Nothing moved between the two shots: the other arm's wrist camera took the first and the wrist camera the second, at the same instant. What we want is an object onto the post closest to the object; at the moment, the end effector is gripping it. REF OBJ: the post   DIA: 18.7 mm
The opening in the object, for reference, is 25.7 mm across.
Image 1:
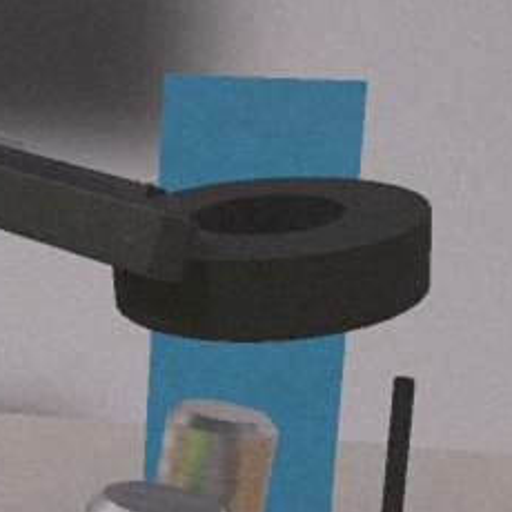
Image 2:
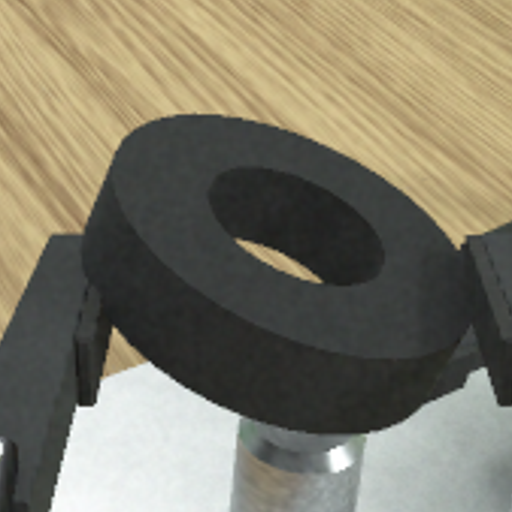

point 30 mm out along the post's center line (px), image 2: (326, 238)
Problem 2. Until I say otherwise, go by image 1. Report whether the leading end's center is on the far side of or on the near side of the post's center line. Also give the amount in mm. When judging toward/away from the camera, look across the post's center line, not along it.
far side, 7.0 mm
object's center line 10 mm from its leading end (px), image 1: (267, 230)
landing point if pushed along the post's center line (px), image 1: (248, 406)
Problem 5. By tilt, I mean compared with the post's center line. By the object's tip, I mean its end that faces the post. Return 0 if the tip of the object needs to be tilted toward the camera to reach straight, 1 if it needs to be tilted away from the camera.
0
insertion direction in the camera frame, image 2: [-0.09, 0.93, 0.36]
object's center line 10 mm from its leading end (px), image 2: (289, 239)
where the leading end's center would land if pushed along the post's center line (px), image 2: (248, 419)
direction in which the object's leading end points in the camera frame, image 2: [-0.37, 0.84, 0.39]
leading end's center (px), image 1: (269, 288)
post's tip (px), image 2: (303, 420)
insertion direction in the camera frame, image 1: [-0.15, 0.96, 0.23]
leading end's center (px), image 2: (261, 296)
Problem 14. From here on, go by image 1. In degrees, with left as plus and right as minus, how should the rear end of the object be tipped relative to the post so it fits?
-12°
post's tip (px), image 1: (224, 410)
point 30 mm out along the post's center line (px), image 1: (256, 231)
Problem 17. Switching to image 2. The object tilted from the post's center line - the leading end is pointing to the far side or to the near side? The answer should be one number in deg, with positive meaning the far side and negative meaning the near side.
3
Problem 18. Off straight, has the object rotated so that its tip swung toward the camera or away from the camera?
Away from the camera
